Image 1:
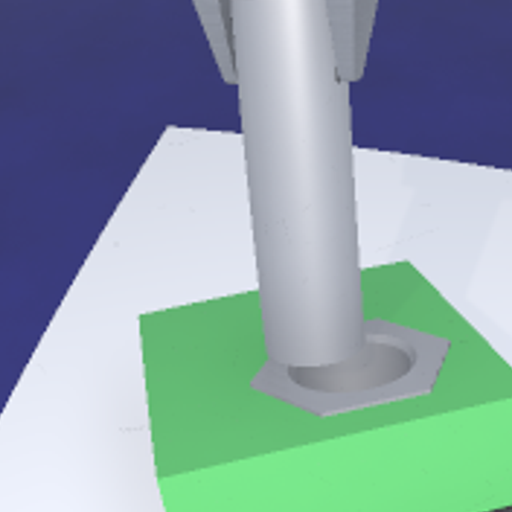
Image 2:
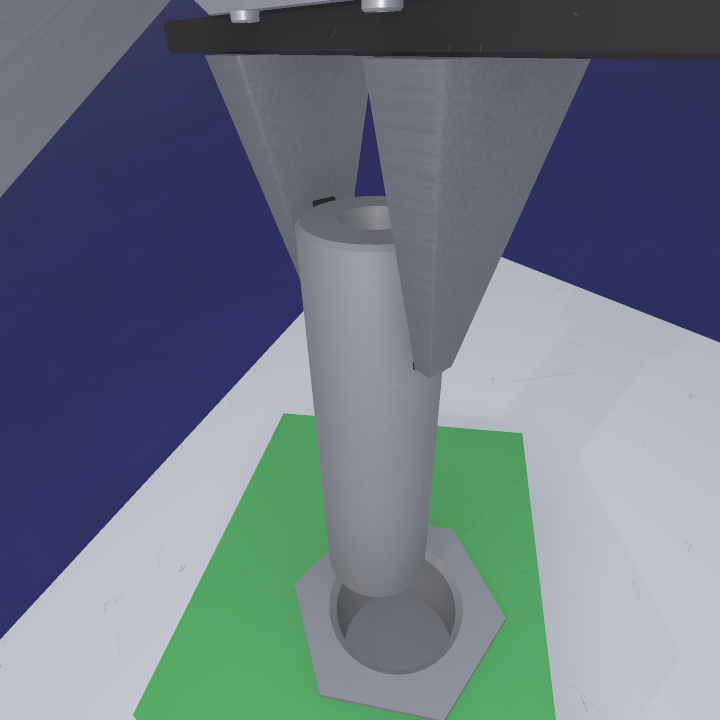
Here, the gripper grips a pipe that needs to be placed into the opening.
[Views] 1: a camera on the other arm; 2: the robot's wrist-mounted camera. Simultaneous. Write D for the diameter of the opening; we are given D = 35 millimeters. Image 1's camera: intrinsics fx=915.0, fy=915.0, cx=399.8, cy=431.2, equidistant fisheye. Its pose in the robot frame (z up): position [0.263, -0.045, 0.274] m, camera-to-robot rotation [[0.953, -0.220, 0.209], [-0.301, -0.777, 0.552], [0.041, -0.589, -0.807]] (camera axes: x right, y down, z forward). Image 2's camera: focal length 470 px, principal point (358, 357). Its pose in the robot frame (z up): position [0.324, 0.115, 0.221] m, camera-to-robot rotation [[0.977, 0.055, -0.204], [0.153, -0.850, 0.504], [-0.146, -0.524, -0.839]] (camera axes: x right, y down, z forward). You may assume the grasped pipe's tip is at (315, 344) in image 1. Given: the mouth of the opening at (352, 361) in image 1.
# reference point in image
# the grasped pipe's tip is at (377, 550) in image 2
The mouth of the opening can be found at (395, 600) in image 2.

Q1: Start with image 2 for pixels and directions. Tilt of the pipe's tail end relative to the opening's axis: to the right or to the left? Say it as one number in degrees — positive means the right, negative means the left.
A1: 2.5
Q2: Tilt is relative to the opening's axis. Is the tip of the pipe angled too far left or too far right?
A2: Too far left
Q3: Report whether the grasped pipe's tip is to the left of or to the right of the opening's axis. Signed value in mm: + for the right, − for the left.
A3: -4.5
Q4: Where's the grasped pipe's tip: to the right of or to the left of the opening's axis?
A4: left
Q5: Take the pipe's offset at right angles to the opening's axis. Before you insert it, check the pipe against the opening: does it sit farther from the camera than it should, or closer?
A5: Farther
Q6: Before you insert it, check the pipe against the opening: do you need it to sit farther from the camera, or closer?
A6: Closer
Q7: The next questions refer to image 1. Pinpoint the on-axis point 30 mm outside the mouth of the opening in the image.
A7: (340, 267)
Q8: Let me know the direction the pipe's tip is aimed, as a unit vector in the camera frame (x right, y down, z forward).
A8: [0.04, 0.87, 0.50]
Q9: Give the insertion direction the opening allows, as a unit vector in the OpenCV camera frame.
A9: [0.09, 0.86, 0.51]
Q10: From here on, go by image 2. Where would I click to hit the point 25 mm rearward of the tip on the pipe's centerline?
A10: (376, 499)
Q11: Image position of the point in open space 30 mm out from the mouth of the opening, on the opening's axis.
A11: (391, 538)
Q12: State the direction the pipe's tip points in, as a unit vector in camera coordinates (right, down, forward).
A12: [0.03, 0.82, 0.57]
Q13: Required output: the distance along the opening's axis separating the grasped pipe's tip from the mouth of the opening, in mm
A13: 0.8 mm
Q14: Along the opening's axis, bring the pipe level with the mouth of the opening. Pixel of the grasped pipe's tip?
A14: (377, 551)
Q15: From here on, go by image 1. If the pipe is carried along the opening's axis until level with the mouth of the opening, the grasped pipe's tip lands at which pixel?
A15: (315, 347)
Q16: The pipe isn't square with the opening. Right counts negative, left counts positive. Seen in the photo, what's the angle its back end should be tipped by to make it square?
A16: 2.5°
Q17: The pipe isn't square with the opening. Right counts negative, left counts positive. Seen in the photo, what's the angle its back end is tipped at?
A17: -2.5°
